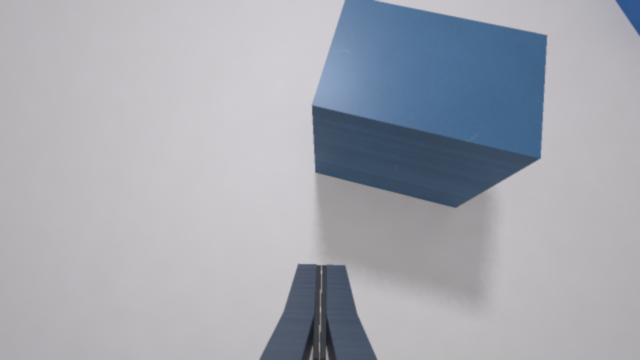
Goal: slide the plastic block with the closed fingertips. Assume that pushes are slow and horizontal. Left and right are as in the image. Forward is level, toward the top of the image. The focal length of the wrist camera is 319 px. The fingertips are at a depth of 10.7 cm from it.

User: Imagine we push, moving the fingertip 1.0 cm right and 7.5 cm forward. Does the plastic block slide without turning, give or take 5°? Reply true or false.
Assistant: false

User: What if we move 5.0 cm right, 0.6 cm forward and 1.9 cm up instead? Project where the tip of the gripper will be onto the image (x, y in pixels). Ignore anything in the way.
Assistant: [495, 251]

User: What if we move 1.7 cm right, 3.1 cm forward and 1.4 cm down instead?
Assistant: [363, 199]
